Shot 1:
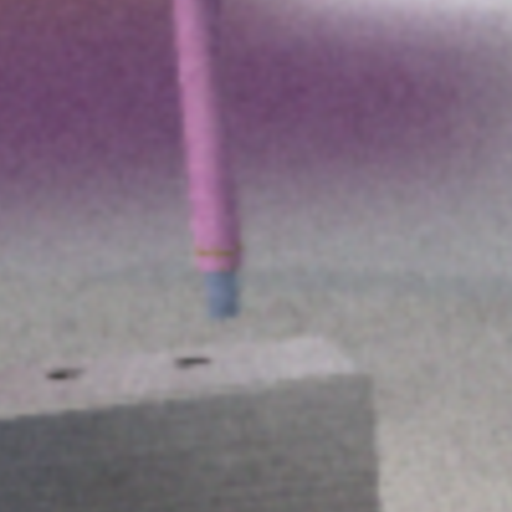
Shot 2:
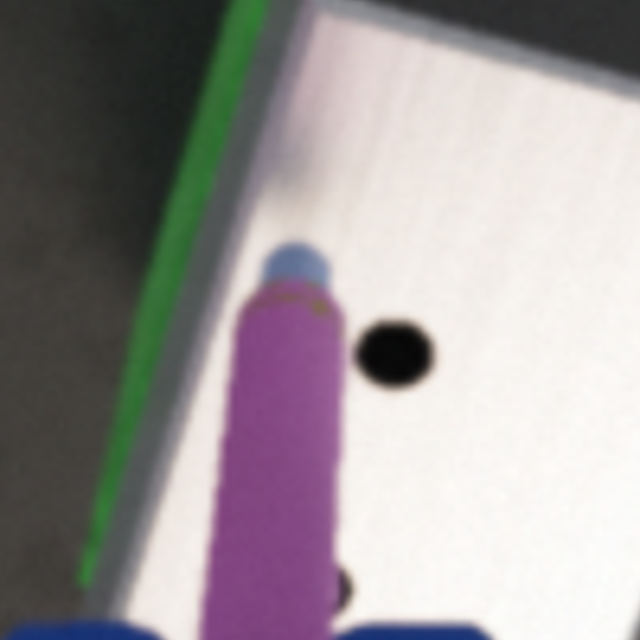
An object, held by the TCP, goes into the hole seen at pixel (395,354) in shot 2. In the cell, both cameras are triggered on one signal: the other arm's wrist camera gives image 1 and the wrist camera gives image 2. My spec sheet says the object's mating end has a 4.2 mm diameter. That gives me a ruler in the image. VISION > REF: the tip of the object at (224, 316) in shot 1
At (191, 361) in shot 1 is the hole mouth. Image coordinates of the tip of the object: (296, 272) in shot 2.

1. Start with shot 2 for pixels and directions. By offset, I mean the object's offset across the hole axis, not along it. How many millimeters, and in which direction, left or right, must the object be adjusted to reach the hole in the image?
5.9 mm, right

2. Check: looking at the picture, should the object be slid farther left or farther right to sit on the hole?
Farther right

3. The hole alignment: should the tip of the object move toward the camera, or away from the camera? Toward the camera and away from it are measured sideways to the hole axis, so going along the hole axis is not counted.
Away

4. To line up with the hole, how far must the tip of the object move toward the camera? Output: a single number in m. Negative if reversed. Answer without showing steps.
-0.0070

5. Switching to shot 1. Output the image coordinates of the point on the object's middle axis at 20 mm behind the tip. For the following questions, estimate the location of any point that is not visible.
(211, 167)

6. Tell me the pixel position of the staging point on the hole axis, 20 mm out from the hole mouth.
(180, 207)

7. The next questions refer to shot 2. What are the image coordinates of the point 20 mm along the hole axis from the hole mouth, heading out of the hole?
(387, 539)

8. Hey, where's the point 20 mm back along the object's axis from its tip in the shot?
(280, 461)

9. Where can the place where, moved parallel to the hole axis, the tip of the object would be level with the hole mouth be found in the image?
(299, 237)

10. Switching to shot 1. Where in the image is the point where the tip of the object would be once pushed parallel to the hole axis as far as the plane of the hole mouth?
(226, 348)
